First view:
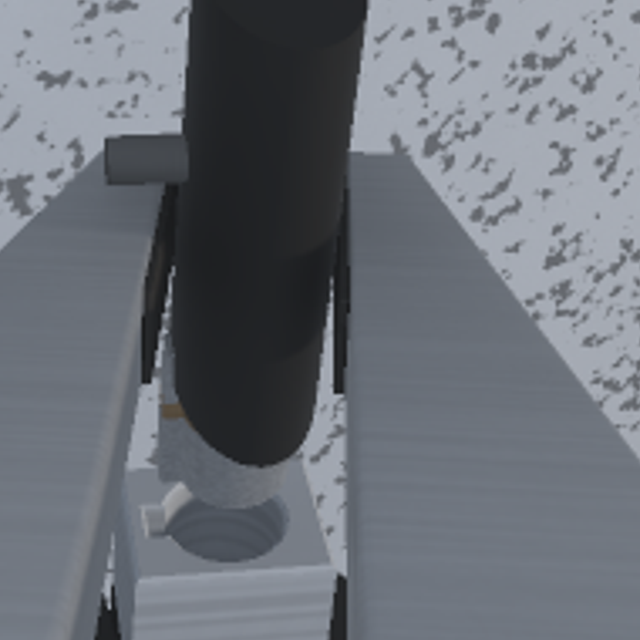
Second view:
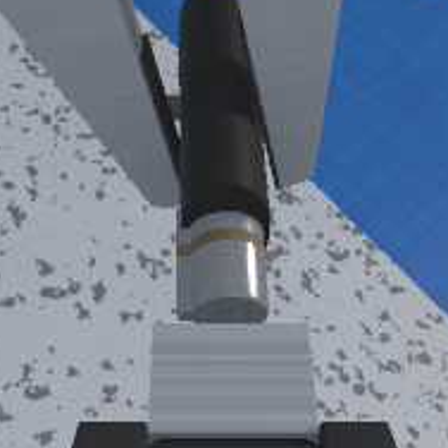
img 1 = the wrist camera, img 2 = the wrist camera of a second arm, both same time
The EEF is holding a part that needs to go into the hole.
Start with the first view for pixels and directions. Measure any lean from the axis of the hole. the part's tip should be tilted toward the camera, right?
yes
